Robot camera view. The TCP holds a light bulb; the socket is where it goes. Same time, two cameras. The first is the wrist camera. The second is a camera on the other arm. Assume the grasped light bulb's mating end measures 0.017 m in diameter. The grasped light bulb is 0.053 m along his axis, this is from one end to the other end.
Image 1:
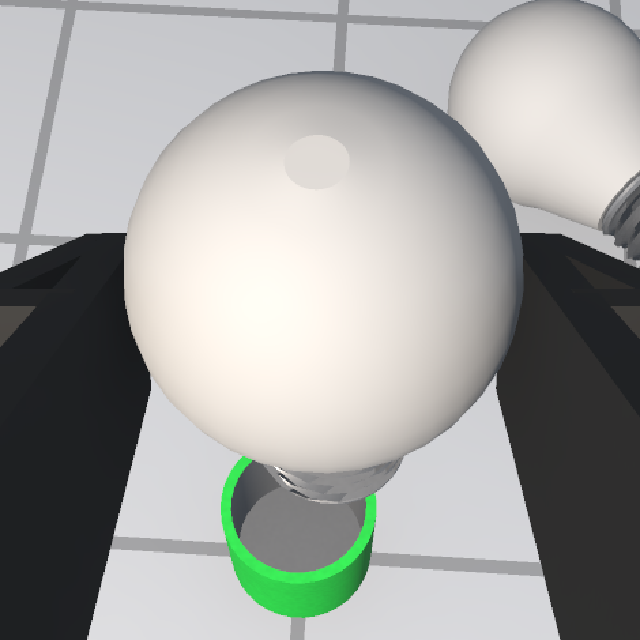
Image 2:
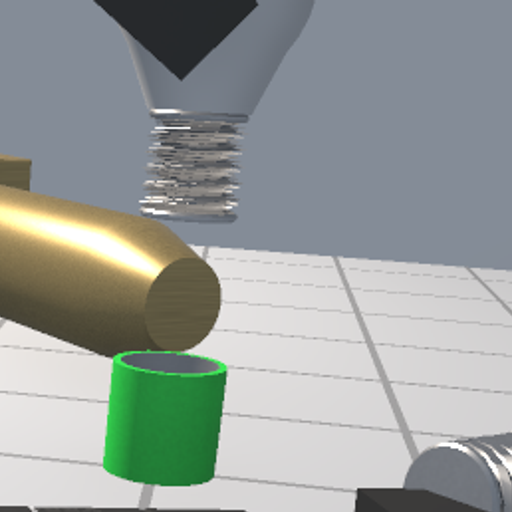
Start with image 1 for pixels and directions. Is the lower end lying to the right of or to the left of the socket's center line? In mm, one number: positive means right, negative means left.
4.3
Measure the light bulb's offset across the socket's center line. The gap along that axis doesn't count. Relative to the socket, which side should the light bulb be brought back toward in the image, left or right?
Left
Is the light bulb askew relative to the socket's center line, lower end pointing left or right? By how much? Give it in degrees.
2° right
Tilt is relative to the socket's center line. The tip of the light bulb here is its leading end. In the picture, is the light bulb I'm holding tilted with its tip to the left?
No
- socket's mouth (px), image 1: [298, 505]
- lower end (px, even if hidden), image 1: [333, 434]
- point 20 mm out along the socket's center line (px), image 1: [295, 452]
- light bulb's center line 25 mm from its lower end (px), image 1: [327, 335]
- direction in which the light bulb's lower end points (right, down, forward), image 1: [0.03, 0.45, 0.89]
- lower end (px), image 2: [187, 218]
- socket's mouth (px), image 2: [170, 362]
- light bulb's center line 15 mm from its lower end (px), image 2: [198, 124]
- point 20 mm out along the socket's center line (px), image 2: [182, 247]
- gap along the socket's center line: 25.4 mm
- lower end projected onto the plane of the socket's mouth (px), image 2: [170, 367]
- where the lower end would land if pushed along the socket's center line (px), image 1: [331, 505]
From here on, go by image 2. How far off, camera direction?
4.3 mm too close to the camera.
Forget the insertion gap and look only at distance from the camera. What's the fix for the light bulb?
Move it away from the camera.
